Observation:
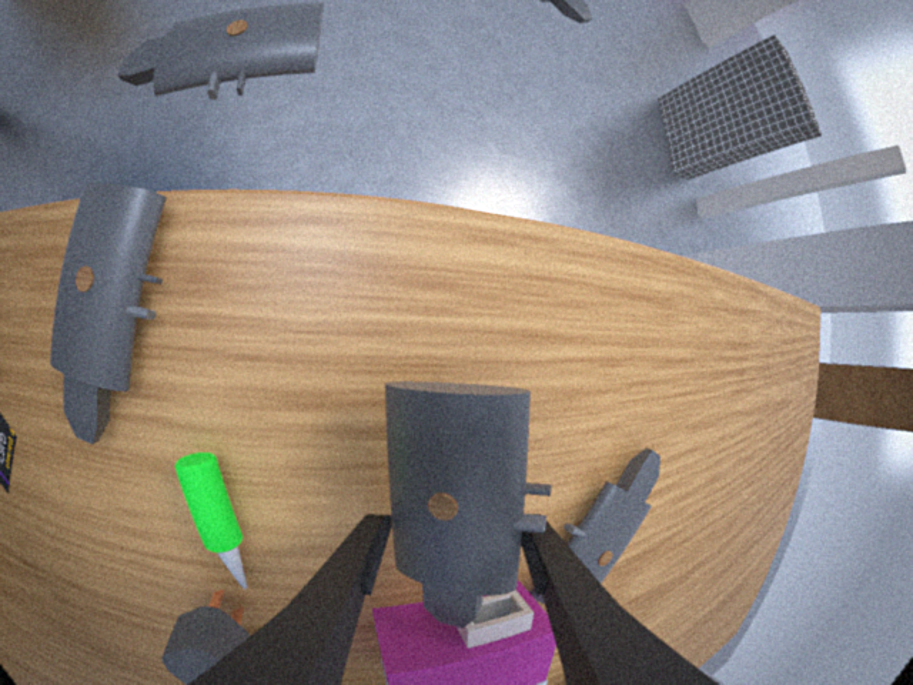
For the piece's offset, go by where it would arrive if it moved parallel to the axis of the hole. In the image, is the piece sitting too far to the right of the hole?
No
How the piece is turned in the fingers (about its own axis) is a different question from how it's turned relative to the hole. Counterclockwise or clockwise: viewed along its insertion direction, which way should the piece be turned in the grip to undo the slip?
It should be turned counterclockwise in the grip.
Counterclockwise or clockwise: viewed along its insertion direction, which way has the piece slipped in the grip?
It has slipped clockwise in the grip.
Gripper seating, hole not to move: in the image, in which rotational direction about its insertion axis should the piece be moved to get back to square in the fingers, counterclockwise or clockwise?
Counterclockwise
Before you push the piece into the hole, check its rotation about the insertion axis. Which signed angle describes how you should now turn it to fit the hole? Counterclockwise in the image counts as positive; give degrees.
+38°
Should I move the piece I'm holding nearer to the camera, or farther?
I should move it farther.
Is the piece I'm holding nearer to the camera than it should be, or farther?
It's nearer than it should be.
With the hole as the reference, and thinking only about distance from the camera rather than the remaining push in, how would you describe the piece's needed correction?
Further from the camera
